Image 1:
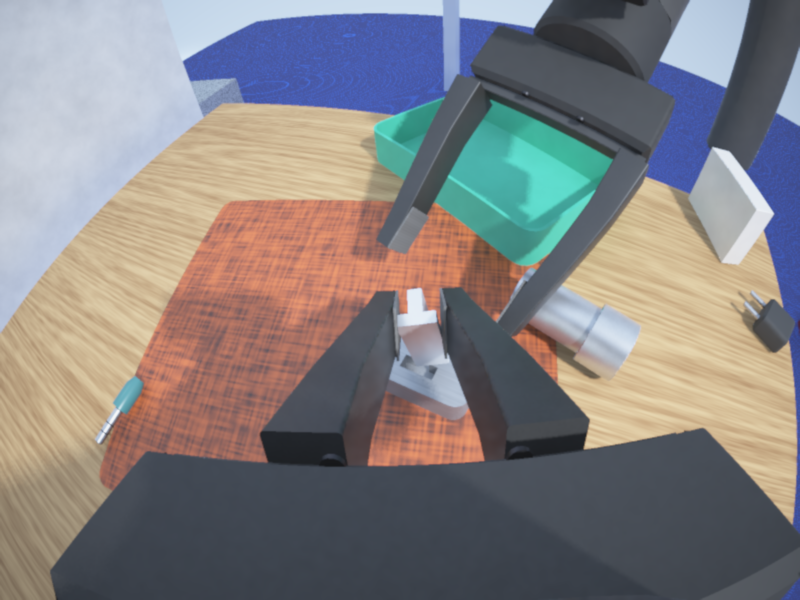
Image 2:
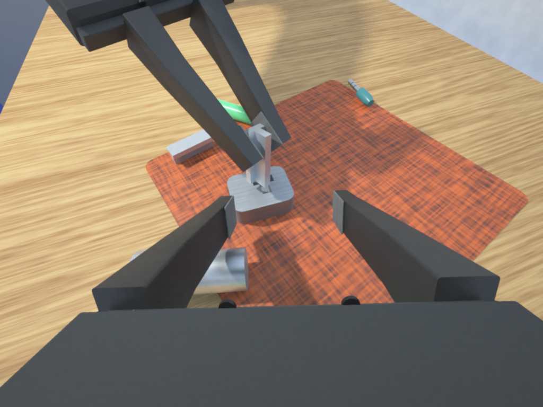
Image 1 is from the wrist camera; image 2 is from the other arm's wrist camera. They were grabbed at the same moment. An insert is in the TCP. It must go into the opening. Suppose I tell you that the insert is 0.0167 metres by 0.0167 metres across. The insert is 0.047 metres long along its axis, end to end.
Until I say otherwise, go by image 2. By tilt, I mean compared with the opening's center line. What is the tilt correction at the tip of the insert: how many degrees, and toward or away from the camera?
9.8° away from the camera
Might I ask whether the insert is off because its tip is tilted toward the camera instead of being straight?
Yes
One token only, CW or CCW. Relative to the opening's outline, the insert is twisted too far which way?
CCW
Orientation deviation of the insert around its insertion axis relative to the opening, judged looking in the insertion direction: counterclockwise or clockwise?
counterclockwise
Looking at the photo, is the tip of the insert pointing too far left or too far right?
It's pointing too far left.
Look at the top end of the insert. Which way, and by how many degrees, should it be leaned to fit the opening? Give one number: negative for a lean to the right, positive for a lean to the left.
+3.0°
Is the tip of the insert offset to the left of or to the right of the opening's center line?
left
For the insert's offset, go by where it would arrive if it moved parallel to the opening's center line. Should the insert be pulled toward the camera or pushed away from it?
pushed
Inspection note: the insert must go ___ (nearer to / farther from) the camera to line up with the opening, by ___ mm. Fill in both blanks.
Farther from, 3.1 mm
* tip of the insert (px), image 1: (431, 349)
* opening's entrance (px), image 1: (423, 358)
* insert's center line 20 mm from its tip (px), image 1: (425, 333)
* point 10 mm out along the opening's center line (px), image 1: (423, 349)
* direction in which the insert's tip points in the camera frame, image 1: [0.22, 0.48, 0.85]
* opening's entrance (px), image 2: (264, 184)
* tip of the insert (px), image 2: (260, 181)
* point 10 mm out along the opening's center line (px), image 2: (264, 177)
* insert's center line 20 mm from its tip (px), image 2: (260, 162)
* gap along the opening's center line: 8.8 mm
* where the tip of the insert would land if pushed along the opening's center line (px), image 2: (261, 187)
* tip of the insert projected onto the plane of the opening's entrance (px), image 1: (431, 357)
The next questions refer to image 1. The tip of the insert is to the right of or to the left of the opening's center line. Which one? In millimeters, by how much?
4.5 mm right
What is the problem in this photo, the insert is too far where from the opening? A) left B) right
B
